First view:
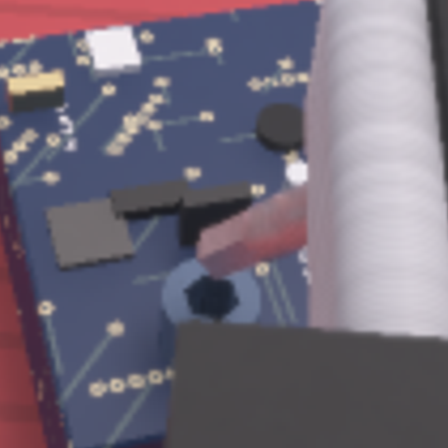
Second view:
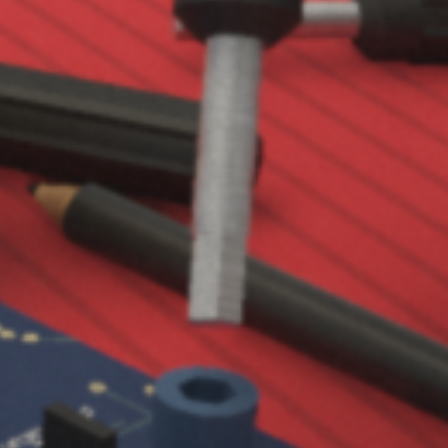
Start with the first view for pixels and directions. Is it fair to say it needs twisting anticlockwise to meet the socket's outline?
Yes
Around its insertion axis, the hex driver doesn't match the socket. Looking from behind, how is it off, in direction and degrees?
Clockwise by 17°
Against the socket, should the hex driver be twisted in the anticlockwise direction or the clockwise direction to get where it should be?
anticlockwise
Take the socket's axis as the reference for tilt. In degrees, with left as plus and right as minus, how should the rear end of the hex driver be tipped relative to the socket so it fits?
+30°
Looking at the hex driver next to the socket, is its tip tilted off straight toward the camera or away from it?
Its tip is tilted off away from the camera.
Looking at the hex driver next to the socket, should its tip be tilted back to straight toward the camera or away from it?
Its tip should be tilted back toward the camera.
